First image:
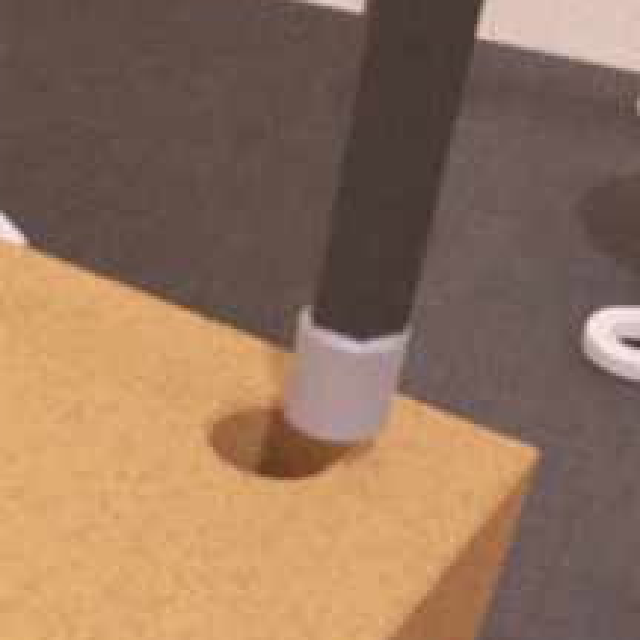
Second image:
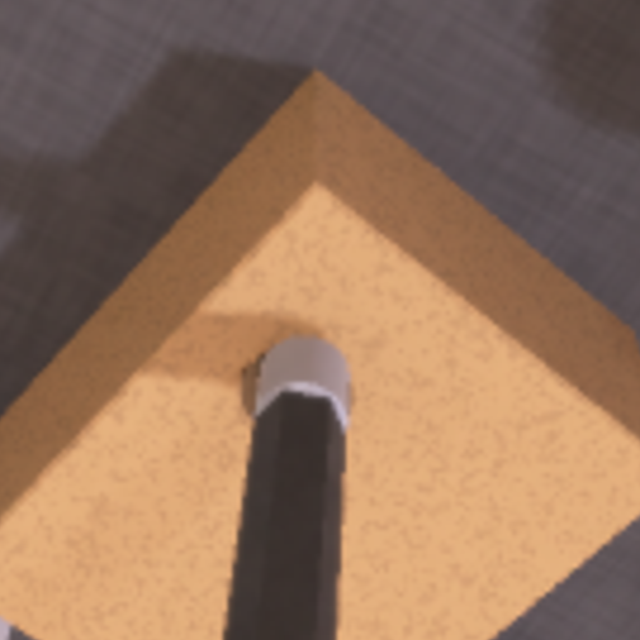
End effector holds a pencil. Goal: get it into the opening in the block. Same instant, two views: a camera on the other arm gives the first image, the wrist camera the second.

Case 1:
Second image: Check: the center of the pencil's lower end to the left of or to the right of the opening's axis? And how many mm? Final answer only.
1.4 mm right

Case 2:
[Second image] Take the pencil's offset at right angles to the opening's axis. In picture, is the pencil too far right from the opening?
Yes

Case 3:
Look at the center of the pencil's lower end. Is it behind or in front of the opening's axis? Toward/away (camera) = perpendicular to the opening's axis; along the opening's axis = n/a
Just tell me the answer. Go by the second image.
in front

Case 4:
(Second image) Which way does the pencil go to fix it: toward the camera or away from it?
Away from the camera, 5.7 mm.

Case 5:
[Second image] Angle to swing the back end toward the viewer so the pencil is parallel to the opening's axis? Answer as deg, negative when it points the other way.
0.1

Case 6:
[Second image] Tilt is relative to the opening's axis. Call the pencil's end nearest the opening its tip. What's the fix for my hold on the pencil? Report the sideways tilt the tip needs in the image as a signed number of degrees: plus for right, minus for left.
-2.4°

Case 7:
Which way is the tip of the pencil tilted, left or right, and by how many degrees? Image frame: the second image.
Right, 2.4 degrees

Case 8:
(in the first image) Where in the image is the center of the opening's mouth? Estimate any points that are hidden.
(273, 437)

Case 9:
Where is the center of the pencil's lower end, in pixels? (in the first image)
(334, 420)

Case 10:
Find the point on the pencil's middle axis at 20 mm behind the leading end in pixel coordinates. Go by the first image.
(371, 246)

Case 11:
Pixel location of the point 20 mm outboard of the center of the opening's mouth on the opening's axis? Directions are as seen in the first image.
(307, 270)

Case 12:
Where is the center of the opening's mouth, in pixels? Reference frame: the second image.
(293, 396)

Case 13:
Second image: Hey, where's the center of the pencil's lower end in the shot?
(305, 370)

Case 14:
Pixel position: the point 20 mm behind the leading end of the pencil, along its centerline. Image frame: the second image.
(296, 465)

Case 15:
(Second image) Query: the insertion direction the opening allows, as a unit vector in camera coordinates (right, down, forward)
[0.01, -0.49, 0.87]

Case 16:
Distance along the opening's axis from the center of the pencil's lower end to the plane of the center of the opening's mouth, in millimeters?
3.1 mm

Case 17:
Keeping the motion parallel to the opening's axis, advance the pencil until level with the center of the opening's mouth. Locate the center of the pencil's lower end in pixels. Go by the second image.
(305, 357)

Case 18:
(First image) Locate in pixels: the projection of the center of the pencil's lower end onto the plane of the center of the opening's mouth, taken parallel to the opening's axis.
(328, 444)

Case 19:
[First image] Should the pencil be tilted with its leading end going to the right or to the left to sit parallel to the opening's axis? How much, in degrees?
0.9° left
